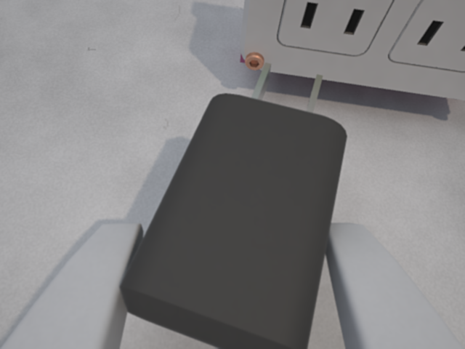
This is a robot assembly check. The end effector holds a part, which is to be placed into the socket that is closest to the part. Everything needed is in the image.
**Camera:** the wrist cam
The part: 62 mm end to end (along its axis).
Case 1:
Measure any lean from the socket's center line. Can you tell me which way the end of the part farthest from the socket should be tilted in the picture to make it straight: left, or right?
Right
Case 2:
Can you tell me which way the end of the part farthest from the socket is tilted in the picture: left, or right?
Left
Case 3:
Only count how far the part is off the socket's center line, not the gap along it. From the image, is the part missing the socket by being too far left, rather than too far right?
Yes
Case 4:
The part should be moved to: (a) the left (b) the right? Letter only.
b
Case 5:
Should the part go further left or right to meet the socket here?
right
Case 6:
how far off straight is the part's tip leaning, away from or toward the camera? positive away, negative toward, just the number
+3°
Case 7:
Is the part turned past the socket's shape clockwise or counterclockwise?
counterclockwise
